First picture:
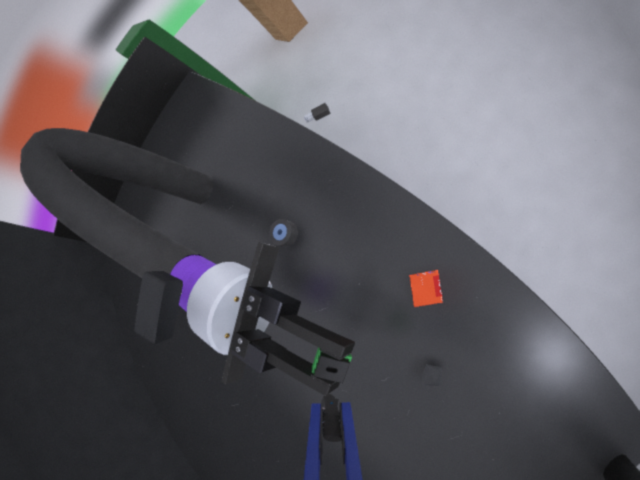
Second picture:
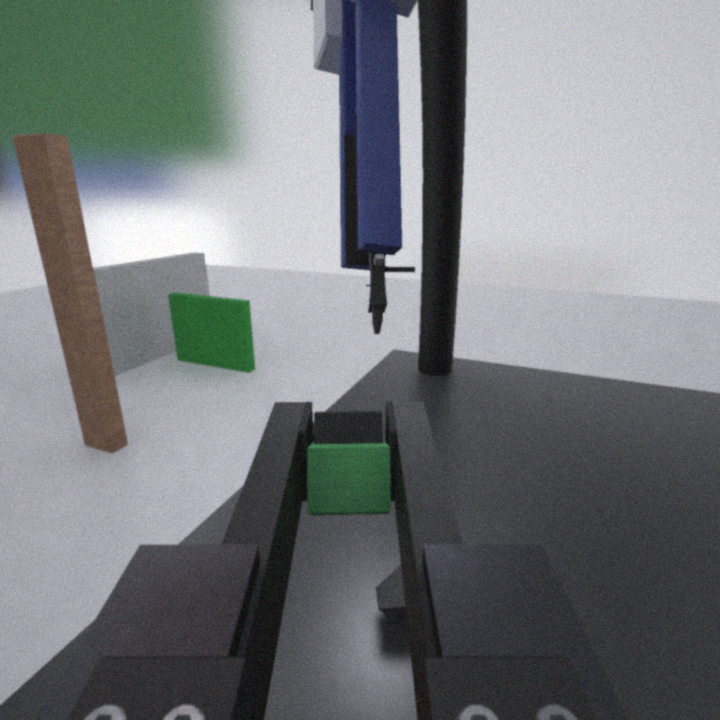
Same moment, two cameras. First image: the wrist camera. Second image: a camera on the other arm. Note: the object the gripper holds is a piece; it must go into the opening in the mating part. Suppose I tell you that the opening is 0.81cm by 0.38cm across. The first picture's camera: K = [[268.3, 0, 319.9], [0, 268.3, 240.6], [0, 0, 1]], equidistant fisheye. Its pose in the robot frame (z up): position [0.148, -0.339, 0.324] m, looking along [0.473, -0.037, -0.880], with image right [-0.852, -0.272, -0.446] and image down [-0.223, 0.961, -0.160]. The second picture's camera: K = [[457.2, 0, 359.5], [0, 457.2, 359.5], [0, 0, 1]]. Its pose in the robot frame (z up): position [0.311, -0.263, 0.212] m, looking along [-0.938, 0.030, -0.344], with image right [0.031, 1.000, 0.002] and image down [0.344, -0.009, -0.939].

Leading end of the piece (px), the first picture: (329, 394)
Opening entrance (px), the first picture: (331, 370)
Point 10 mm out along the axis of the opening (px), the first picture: (332, 376)
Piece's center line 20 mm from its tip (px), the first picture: (330, 412)
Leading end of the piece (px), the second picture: (377, 332)
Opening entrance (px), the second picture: (348, 411)
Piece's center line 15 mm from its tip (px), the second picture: (377, 279)
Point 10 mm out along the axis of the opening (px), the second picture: (348, 373)
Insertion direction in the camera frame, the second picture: [0.01, 0.99, -0.11]
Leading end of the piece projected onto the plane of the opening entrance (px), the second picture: (378, 410)
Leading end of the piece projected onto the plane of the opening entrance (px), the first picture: (329, 380)
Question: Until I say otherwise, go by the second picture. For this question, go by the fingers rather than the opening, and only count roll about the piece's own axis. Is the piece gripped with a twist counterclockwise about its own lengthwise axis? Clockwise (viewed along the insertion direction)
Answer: No
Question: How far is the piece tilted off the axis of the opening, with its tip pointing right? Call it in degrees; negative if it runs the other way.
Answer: -1.1
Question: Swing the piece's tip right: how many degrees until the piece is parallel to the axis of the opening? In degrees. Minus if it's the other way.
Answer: 1.1
